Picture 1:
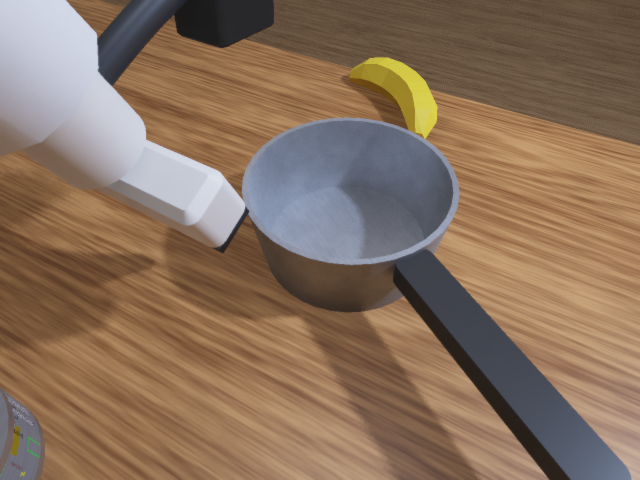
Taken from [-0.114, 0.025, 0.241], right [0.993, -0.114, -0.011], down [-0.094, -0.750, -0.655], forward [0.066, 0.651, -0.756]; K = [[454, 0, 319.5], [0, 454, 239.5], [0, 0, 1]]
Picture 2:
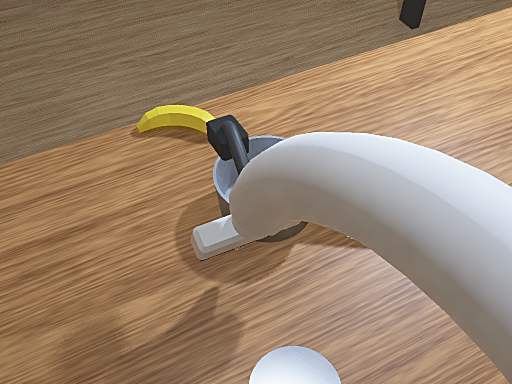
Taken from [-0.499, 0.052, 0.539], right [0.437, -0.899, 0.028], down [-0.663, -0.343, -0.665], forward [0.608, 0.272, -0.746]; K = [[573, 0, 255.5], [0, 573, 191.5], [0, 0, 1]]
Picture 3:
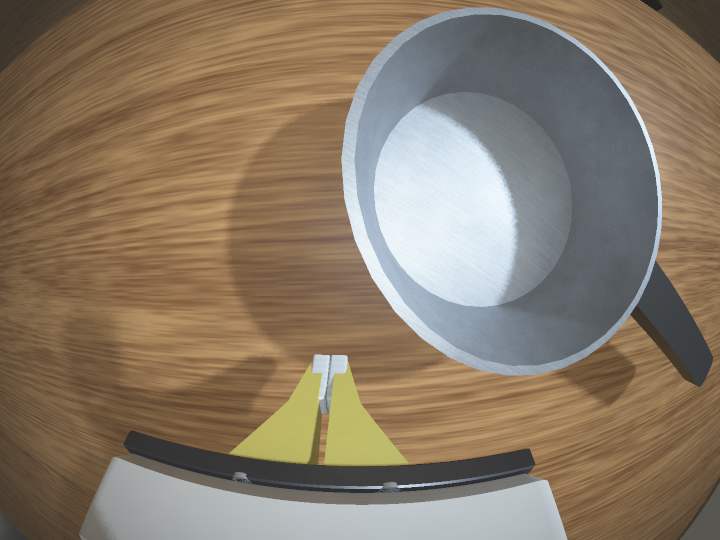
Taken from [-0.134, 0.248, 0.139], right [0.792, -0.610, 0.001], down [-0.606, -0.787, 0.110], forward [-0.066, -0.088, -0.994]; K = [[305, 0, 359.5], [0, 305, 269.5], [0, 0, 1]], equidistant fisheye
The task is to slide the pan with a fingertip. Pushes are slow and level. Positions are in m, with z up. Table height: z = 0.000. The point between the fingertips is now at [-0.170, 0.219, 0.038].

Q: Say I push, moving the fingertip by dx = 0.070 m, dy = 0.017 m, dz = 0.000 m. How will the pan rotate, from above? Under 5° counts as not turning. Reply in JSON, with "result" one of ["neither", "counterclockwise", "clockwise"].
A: {"result": "clockwise"}

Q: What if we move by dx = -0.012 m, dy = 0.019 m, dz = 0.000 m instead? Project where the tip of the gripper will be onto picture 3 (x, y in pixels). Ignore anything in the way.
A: [274, 341]

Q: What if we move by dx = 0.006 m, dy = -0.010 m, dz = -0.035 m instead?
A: [360, 340]

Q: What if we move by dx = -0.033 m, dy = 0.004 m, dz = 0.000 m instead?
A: [260, 399]

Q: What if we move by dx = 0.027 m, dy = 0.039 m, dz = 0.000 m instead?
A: [322, 227]

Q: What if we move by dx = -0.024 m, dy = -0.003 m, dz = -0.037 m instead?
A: [304, 364]
